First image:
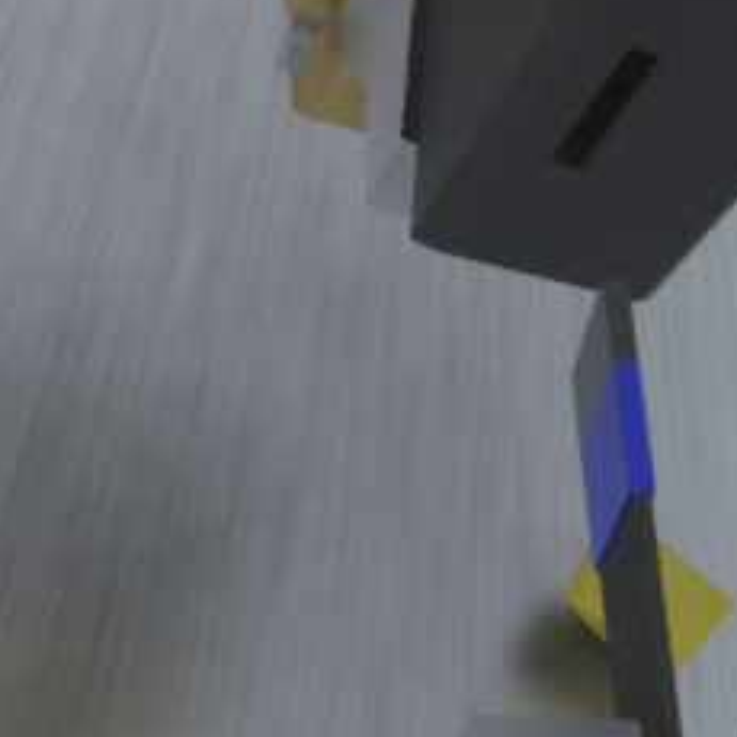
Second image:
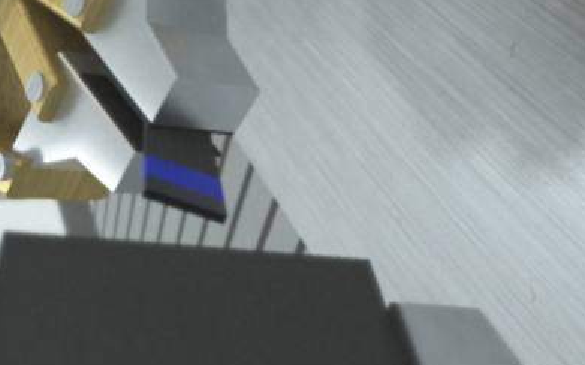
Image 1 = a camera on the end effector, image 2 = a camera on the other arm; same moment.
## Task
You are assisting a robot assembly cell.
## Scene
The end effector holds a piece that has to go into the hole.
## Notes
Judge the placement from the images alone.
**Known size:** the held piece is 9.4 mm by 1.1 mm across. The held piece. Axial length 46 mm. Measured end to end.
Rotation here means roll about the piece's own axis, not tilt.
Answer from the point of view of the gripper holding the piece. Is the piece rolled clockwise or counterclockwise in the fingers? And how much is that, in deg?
6° clockwise
